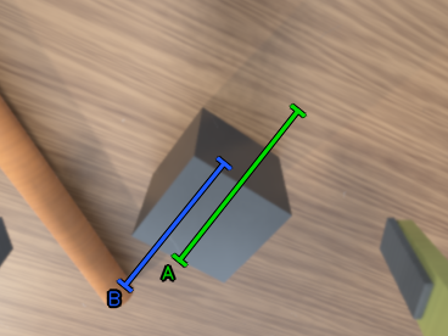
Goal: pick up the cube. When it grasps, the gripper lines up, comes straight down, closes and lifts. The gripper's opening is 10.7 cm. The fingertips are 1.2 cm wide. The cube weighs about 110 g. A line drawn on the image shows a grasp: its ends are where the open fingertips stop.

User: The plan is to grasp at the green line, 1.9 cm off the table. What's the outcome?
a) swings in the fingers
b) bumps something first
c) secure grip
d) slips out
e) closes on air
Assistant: c
